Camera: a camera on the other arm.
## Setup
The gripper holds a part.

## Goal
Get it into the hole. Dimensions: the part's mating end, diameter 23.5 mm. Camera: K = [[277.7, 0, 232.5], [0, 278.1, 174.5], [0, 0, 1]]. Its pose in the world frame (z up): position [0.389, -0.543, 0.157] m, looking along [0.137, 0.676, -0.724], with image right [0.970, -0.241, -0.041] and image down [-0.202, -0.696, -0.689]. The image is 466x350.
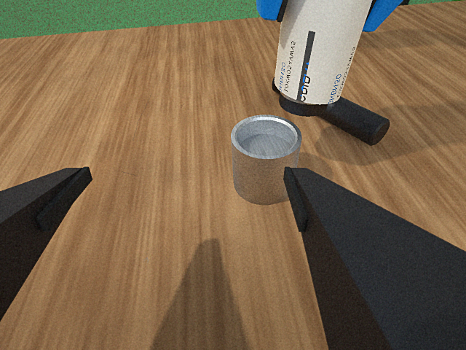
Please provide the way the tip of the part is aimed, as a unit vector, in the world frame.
[-0.09, -0.06, -0.99]
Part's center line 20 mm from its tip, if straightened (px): (308, 65)
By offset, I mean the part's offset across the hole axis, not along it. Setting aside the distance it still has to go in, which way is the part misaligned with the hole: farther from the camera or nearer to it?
Farther
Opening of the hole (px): (265, 134)
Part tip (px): (302, 105)
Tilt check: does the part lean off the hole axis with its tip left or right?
Left
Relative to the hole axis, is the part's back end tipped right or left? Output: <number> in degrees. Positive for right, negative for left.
3
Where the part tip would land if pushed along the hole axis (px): (301, 111)
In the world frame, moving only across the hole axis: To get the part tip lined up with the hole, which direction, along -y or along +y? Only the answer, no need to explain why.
-y
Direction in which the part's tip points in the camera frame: [-0.03, 0.75, 0.67]
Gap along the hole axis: 4 mm
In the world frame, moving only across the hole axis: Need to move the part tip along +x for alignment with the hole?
No
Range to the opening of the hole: 13.1 cm
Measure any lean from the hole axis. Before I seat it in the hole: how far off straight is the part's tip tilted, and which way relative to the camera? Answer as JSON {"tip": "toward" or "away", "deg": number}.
{"tip": "toward", "deg": 5}
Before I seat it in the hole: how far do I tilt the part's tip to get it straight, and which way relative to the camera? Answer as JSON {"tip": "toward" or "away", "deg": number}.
{"tip": "away", "deg": 5}
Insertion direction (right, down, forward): [0.04, 0.69, 0.72]
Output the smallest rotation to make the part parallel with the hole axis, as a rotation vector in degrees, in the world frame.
[4, -5, 0]
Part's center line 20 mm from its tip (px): (311, 64)
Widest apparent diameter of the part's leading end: 46 px
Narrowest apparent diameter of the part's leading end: 21 px
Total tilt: 6°
